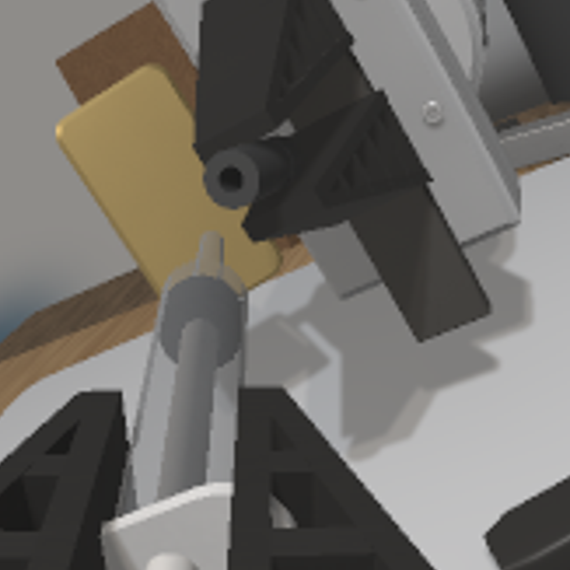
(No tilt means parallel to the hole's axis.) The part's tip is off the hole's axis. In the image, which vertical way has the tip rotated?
Up
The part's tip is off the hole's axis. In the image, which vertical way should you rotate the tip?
Down
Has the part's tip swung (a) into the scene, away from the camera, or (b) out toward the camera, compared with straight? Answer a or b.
a
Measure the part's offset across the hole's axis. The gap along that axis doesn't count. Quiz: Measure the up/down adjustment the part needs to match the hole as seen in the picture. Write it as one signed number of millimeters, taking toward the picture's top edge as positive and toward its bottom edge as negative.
+7.2 mm
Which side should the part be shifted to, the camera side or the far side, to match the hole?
The far side, 2.0 mm.
